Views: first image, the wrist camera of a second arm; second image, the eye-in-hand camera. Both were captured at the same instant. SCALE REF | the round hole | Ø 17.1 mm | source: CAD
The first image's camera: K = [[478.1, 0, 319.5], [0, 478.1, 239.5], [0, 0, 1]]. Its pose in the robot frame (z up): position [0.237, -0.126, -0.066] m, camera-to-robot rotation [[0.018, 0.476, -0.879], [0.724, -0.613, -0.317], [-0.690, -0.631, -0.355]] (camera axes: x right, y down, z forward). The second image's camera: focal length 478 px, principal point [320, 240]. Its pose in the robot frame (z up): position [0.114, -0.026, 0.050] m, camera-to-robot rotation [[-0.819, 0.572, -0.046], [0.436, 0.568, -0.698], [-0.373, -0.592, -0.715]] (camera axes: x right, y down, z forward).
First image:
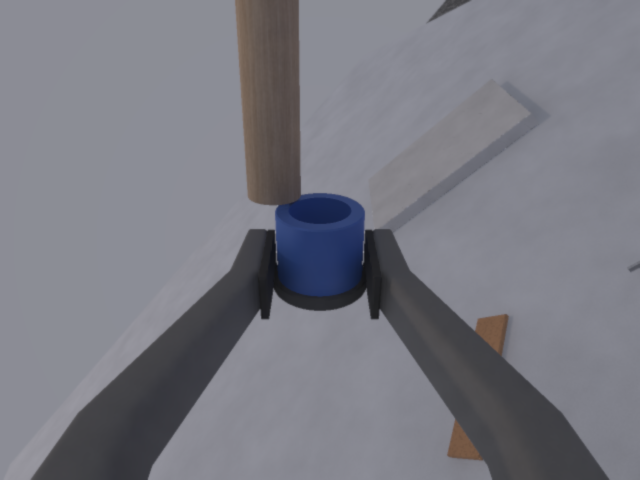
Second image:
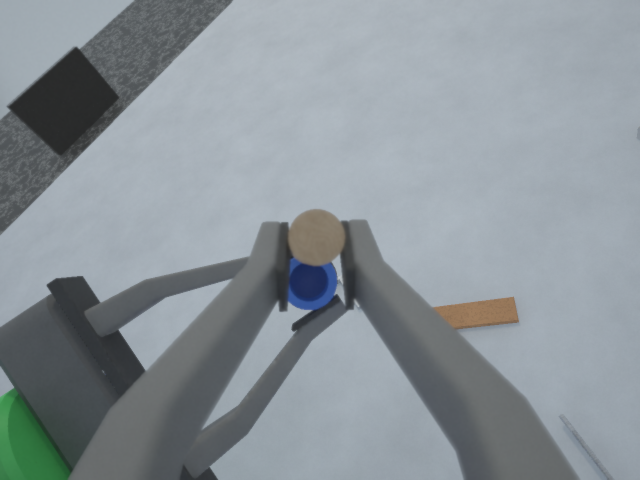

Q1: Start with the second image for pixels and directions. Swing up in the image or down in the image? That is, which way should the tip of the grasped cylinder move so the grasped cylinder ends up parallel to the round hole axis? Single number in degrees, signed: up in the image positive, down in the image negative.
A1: 0.4
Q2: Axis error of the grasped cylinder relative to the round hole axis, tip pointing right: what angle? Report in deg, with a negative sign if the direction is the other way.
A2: -1.4
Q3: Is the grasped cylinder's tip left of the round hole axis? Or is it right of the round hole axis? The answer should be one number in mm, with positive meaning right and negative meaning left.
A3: -0.4
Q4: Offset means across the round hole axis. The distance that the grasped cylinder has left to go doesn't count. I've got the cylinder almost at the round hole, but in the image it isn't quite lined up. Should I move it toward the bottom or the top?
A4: bottom
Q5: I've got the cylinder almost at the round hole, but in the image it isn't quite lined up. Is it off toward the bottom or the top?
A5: top
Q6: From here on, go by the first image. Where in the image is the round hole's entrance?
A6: [319, 210]
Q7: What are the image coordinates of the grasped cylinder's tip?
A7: [274, 195]
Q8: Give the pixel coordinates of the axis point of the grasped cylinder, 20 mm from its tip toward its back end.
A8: [271, 125]
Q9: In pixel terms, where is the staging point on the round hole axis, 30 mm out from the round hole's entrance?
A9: [319, 97]
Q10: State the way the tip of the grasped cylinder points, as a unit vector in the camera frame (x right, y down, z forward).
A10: [-0.01, 0.89, 0.45]
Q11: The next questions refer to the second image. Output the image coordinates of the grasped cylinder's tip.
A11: [307, 246]
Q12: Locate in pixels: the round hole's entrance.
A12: [308, 281]
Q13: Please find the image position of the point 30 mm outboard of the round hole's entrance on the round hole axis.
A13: [309, 285]
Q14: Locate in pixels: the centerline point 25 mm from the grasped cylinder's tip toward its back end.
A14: [309, 244]
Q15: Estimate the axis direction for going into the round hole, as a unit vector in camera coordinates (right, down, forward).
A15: [-0.03, 0.04, 1.00]
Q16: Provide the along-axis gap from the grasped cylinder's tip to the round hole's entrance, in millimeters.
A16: 0.9
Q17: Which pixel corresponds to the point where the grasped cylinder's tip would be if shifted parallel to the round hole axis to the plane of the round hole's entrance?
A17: [307, 246]
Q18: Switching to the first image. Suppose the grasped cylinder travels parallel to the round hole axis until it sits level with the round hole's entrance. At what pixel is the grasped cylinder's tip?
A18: [274, 197]
